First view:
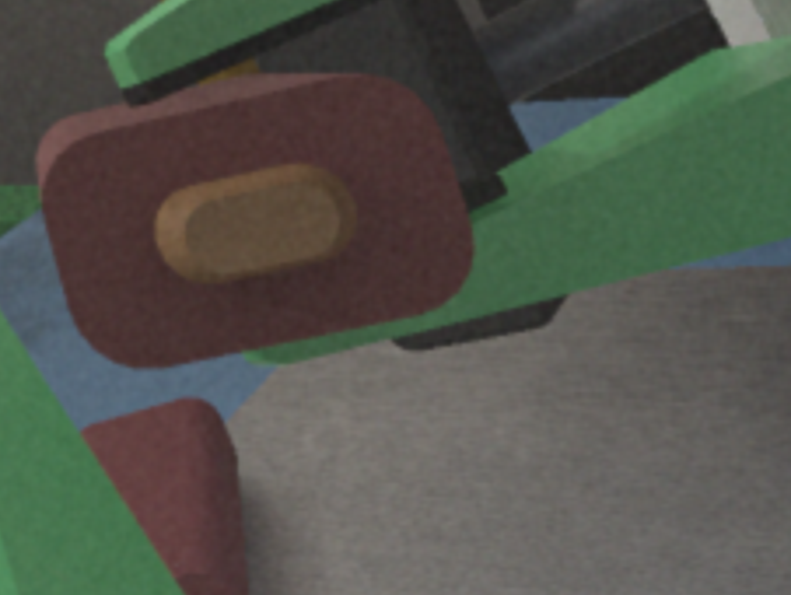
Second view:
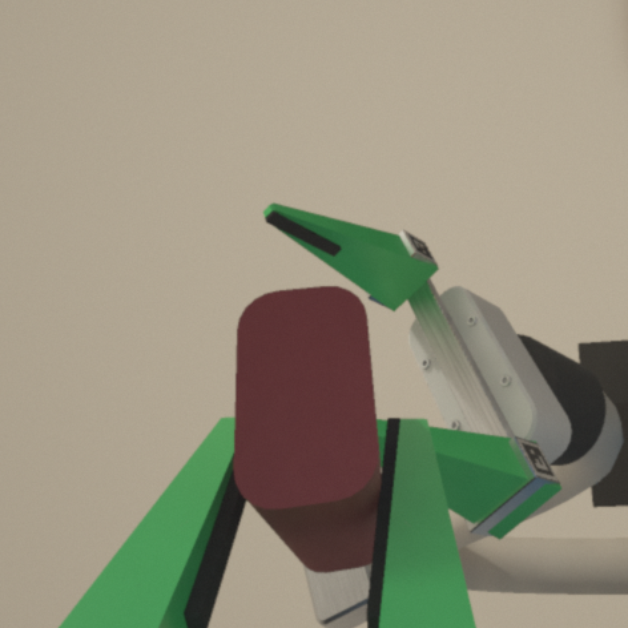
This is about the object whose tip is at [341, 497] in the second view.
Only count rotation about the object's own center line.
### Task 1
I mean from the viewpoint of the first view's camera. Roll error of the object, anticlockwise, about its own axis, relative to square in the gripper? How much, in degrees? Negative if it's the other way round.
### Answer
-8.7
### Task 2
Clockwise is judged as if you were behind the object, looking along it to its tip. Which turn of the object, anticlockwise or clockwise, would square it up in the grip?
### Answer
Clockwise
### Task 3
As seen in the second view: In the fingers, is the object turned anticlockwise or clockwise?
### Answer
Anticlockwise
